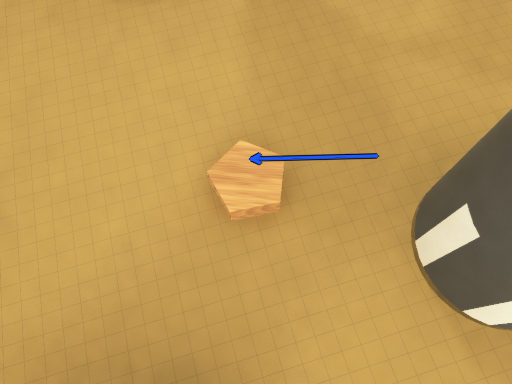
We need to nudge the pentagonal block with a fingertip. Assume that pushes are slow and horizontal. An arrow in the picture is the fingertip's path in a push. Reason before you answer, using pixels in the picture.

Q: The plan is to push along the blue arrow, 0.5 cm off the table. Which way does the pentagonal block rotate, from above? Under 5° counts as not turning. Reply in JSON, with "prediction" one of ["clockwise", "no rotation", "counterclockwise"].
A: Center of mass: (248, 181)
Path: (376, 155) to (251, 159)
Looking along the push, its line passes 1.3 cm right of the center of mass.
Pushing on the right turns it counterclockwise.
Answer: {"prediction": "counterclockwise"}
